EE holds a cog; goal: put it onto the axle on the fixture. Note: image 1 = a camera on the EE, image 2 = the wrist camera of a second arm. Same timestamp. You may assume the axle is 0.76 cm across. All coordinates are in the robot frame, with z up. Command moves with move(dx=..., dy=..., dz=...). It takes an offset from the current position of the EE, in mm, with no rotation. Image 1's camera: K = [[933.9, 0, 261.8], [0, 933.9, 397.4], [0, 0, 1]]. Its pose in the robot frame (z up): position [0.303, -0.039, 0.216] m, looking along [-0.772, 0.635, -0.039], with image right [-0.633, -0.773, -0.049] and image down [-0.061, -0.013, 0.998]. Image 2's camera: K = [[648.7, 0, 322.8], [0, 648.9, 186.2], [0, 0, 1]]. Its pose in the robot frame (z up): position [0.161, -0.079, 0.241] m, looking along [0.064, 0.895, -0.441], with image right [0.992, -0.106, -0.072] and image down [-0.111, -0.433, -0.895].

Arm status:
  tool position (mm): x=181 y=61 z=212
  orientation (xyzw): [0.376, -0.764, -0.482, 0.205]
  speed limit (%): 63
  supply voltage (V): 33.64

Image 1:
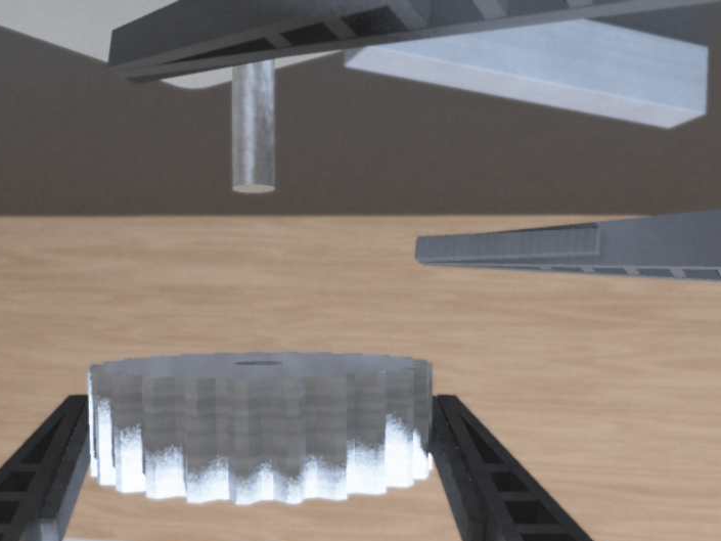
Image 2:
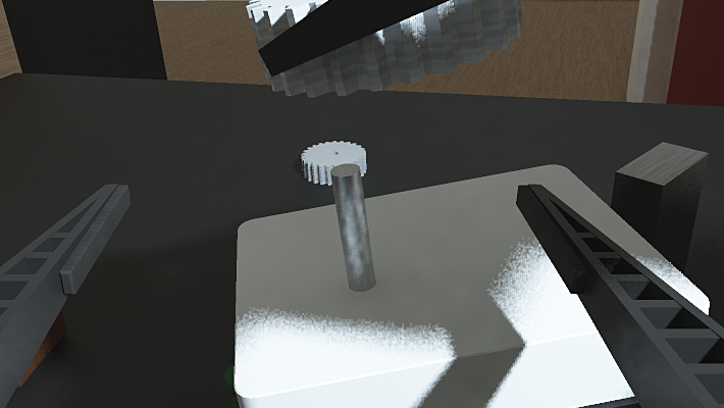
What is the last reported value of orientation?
[0.376, -0.764, -0.482, 0.205]
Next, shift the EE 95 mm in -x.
move(dx=-95, dy=0, dz=0)
